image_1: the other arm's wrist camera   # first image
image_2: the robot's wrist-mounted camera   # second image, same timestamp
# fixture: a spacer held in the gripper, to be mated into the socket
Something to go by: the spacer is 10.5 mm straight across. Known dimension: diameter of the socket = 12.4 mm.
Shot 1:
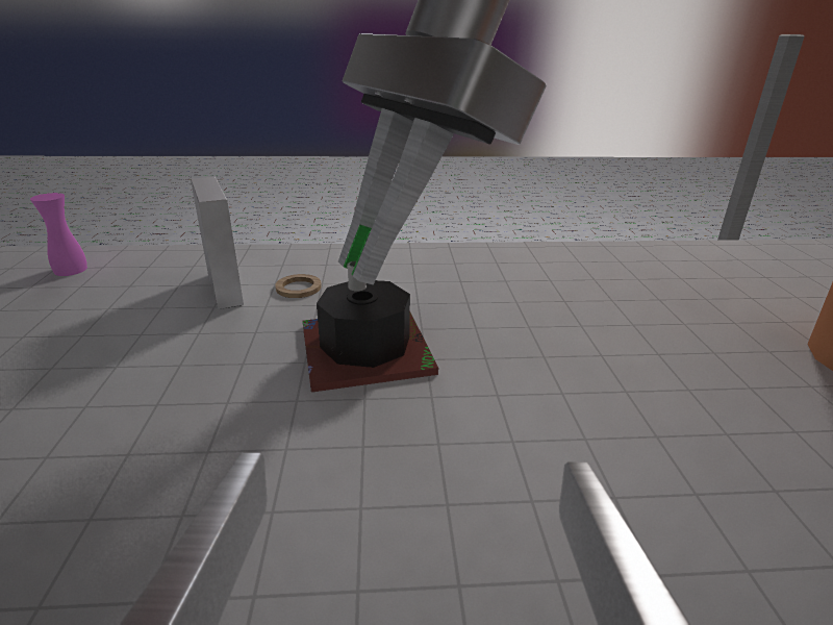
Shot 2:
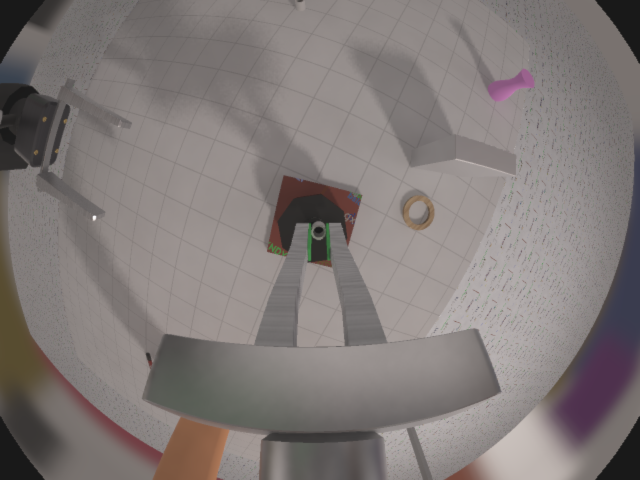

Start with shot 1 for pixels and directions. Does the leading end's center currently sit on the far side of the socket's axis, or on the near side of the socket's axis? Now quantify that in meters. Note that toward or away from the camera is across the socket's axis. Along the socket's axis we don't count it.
far side, 0.0020 m

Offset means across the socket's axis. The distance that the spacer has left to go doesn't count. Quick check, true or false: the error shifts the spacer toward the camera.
False

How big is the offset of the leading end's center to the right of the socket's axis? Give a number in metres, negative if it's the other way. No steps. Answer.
-0.0027

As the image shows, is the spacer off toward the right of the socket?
No

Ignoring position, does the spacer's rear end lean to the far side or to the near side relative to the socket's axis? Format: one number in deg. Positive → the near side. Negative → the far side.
0

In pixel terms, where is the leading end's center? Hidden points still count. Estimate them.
(357, 287)

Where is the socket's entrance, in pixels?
(362, 295)

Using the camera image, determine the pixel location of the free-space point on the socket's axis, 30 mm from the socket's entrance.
(360, 248)

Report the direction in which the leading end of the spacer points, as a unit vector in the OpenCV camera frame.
[-0.02, 0.88, 0.47]

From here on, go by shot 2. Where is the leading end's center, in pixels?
(318, 228)

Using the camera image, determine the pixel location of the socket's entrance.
(314, 229)

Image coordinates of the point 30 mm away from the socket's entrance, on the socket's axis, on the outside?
(314, 237)

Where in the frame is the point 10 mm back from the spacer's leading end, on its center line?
(318, 230)

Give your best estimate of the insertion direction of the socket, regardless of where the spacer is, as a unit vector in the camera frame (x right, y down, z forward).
[-0.01, -0.22, 0.98]

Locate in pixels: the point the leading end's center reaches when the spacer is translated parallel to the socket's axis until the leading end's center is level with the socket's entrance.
(318, 227)

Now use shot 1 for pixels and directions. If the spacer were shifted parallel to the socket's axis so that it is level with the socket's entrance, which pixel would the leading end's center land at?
(357, 294)
